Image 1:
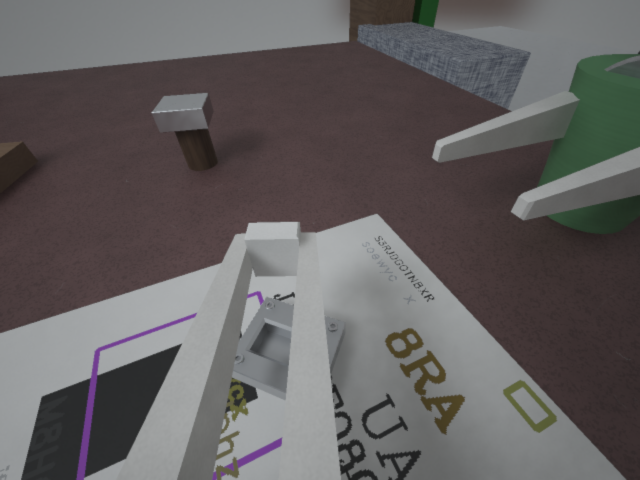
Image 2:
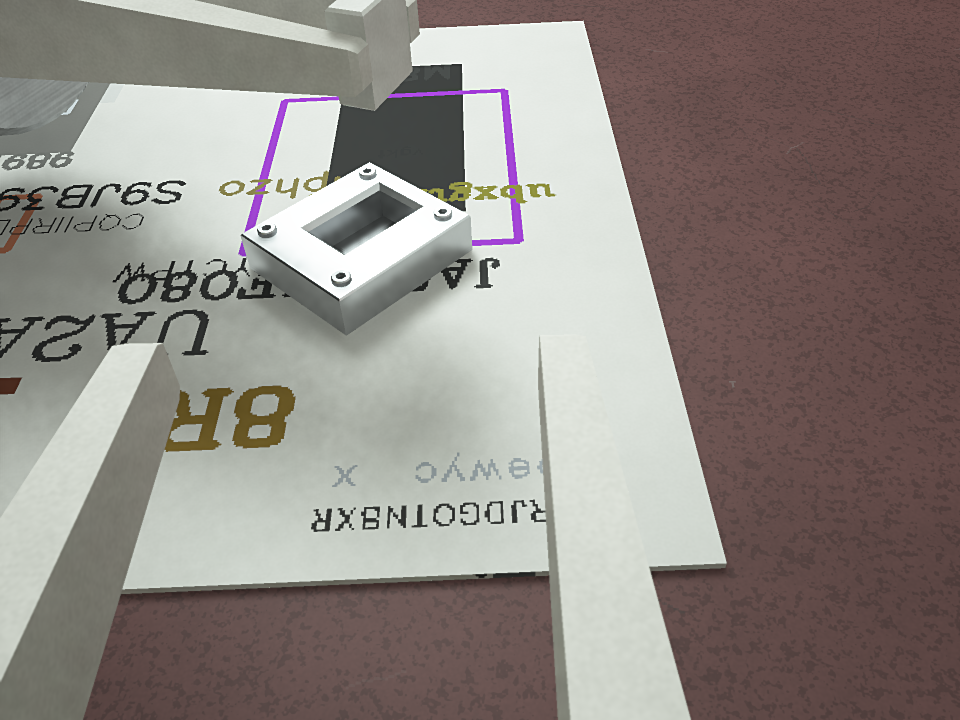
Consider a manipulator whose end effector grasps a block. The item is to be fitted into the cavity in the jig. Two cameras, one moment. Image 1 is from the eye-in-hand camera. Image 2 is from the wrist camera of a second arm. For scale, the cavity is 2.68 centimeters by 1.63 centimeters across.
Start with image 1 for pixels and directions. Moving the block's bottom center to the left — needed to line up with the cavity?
Yes

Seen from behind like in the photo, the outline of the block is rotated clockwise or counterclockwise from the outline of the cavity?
counterclockwise

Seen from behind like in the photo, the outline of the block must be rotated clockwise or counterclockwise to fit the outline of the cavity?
clockwise

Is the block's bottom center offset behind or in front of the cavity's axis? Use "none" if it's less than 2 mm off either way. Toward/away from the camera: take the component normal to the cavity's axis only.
Behind

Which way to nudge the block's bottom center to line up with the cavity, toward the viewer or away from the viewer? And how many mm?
Toward, 11 mm

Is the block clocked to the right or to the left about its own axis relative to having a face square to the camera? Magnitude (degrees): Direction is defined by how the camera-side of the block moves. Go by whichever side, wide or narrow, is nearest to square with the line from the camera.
Left, 14 degrees
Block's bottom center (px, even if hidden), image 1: [280, 268]
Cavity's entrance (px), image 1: [280, 342]
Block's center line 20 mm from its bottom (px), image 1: [273, 235]
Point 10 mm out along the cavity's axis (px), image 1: [277, 333]
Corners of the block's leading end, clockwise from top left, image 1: [260, 262], [302, 261], [301, 275], [257, 276]
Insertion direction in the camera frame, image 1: [0.03, 0.72, 0.70]
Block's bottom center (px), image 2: [377, 89]
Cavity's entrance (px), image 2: [362, 216]
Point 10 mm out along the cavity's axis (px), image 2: [357, 186]
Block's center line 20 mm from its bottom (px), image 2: [366, 6]
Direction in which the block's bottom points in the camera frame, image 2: [0.04, 0.70, 0.71]
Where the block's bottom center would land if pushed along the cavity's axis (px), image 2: [396, 234]
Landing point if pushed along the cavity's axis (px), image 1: [290, 320]

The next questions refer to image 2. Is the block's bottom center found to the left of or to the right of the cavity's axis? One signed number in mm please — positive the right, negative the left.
9

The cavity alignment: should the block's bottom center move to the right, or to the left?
Left
